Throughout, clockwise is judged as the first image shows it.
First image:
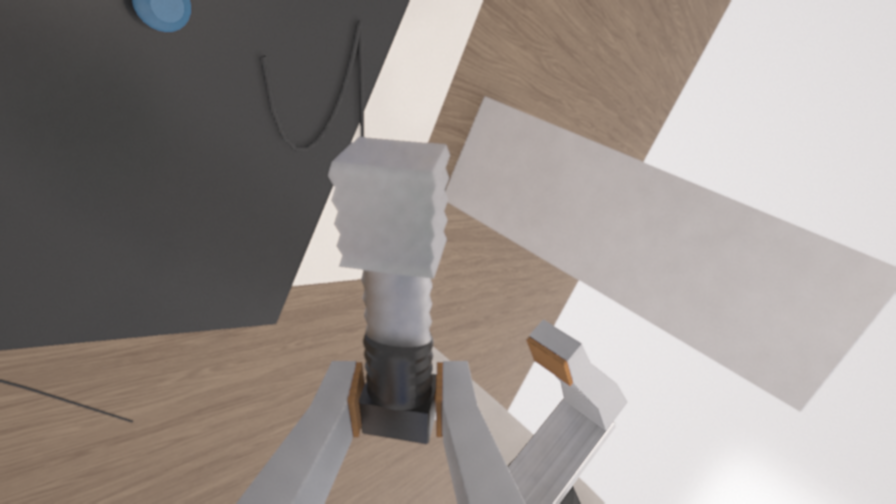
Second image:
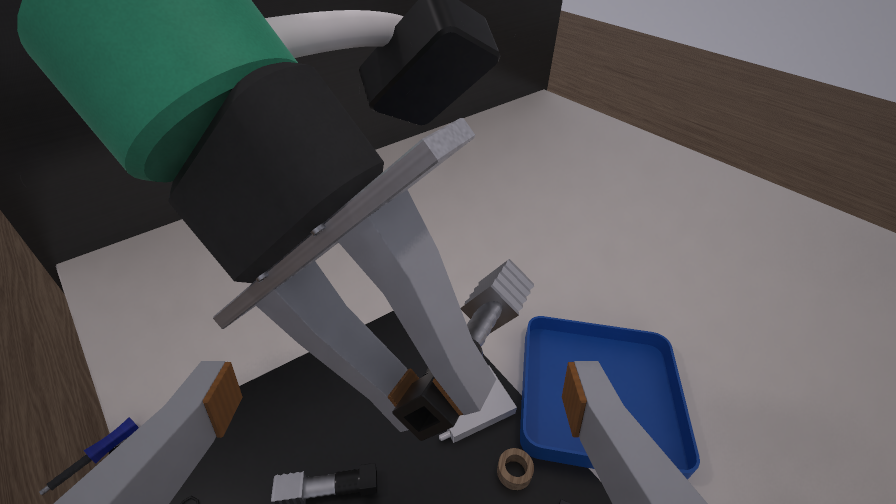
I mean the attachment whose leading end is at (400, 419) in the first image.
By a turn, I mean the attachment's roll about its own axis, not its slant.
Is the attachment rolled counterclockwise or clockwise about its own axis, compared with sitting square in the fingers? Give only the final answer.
clockwise
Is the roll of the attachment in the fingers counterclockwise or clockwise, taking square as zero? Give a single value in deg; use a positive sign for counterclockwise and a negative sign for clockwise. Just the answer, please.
-9
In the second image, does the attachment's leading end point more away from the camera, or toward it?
toward
